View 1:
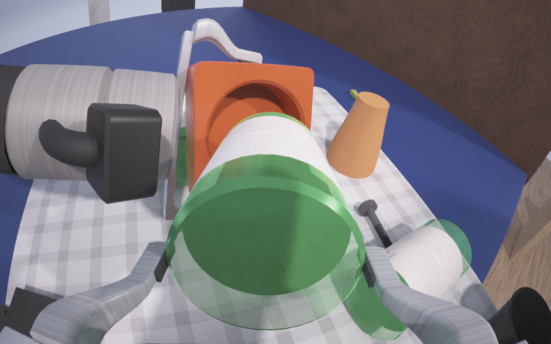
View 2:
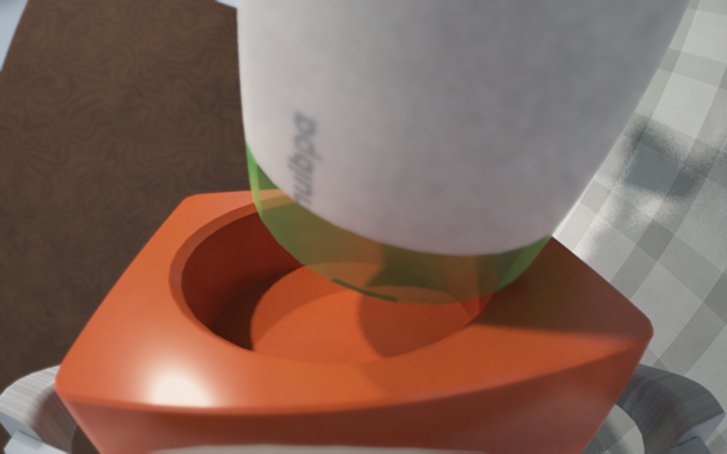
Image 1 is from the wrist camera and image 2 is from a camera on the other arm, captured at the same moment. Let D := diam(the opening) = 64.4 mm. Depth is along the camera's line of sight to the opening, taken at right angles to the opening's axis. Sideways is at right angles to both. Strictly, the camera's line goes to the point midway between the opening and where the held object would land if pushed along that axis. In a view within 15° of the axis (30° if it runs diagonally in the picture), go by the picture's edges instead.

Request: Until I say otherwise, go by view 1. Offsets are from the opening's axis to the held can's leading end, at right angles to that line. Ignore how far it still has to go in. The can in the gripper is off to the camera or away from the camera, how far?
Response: Away from the camera, 7.9 mm.

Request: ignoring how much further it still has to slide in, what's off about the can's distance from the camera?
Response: it's too far

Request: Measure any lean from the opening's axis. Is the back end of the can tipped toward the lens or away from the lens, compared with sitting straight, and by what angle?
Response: Toward the lens, 22°
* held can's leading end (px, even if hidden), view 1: x=269, y=160
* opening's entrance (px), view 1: x=259, y=134
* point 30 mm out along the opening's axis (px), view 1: x=281, y=144
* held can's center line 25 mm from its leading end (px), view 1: x=269, y=177
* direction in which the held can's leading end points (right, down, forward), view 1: [0.00, -0.37, 0.93]
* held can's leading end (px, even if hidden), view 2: x=403, y=176
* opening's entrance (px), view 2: x=337, y=242
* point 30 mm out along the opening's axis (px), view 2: x=333, y=91
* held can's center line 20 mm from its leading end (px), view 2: x=427, y=88
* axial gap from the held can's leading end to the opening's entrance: 13.0 mm
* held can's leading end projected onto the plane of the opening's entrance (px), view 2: x=400, y=235
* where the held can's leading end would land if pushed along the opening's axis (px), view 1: x=261, y=155

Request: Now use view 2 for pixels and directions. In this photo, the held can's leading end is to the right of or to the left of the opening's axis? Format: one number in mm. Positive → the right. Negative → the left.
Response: 13.2

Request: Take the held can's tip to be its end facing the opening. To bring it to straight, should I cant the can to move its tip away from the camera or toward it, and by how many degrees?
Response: Tip toward the camera, 25°

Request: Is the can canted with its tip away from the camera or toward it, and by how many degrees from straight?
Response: Tip away from the camera, 25°
